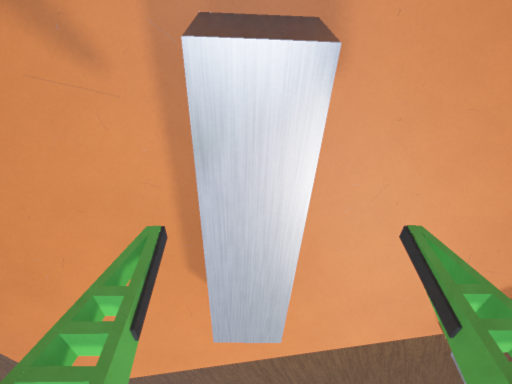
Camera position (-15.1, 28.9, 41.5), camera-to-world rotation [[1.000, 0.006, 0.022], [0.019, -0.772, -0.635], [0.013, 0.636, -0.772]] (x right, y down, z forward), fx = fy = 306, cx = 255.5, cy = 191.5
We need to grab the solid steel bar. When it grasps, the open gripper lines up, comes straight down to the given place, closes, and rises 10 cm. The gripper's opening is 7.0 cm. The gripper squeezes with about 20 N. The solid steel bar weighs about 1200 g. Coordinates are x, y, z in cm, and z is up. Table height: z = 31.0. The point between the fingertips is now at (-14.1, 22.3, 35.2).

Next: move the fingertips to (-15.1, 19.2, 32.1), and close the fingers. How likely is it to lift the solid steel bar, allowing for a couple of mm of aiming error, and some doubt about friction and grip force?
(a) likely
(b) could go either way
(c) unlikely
a
